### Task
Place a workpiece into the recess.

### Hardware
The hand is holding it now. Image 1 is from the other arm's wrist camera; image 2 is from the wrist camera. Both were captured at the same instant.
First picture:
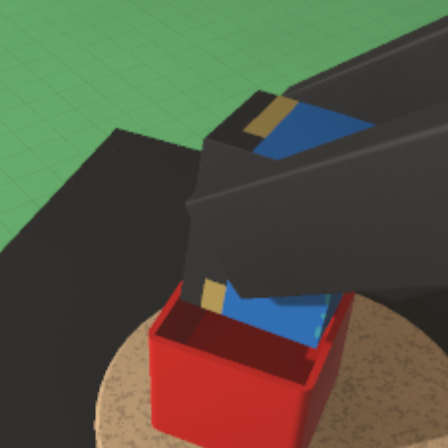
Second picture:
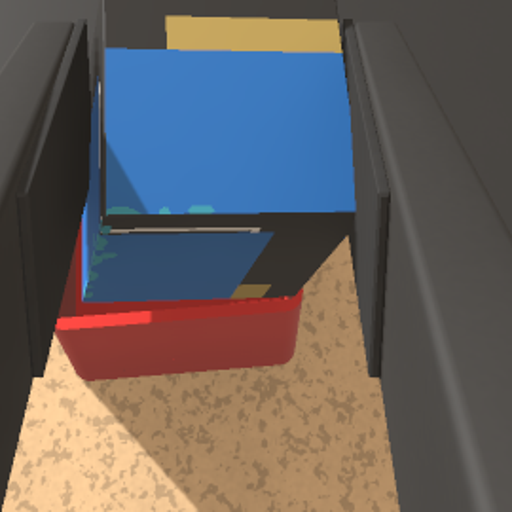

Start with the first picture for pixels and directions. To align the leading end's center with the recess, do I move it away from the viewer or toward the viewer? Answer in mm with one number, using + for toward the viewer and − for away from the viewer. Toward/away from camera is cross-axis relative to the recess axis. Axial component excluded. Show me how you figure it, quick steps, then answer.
The first picture: leading end at (269, 288), recess at (256, 307)
The second picture: leading end at (185, 196), recess at (170, 196)
Let g be the gap along the axis, d the offset away from the first picture's camera, and s the offset to the right in the first picture
s ≈ 2.0 mm
In the first picture it looks 3.4 mm out along the axis: 0.71 g + 0.71 d - 0.01 s = 3.4
In the second picture it looks 1.7 mm across the axis (right is positive): 0.98 d + 0.18 s = 1.7
Solving: g = 3.4 mm, d = 1.4 mm
Answer: 1.4

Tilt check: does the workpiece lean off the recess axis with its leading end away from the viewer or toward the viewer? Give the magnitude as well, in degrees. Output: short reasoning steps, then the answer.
Leading end at (269, 288)
20 mm back along its center line: (292, 186)
If it were straight, that would be at (280, 196)
The difference has a component of 12.9 px away from the viewer
At about 3.83 px/mm, that's 12.9 / 3.83 = 3.4 mm
Its upper end leans asin(3.4 / 20) = 10° that way, so its leading end points toward the viewer
Answer: Toward, 10 deg

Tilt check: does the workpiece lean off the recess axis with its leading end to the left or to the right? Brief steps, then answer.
Leading end at (269, 288)
20 mm back along its center line: (292, 186)
If it were straight, that would be at (280, 196)
The difference has a component of 11.8 px to the right
At about 6.33 px/mm, that's 11.8 / 6.33 = 1.9 mm
Its upper end leans asin(1.9 / 20) = 5° that way, so its leading end points to the left
Answer: Left

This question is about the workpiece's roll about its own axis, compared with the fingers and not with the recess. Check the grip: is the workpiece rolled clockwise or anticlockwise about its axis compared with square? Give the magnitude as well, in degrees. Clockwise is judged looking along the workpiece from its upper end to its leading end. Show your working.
Across its leading end, its midline runs from (206, 266) to (335, 311)
Square in the fingers, that would run from (209, 264) to (333, 314)
So it's rolled about 4° anticlockwise
Answer: Anticlockwise, 4 deg

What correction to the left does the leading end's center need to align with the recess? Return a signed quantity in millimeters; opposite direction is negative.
2.0

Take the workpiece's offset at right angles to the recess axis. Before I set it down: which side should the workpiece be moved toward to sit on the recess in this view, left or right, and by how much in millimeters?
Left, 2.0 millimeters
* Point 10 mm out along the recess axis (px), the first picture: (260, 264)
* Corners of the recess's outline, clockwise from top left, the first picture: (215, 240), (351, 281), (304, 386), (154, 334)
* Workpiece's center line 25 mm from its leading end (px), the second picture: (221, 110)
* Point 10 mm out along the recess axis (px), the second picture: (165, 163)
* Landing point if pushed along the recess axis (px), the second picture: (186, 207)
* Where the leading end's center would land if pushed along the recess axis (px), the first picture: (268, 302)

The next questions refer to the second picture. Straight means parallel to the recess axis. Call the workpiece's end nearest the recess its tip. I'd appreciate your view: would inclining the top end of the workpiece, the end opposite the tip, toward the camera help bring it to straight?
No

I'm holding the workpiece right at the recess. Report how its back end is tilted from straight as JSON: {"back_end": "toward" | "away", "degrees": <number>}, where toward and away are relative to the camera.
{"back_end": "toward", "degrees": 3}
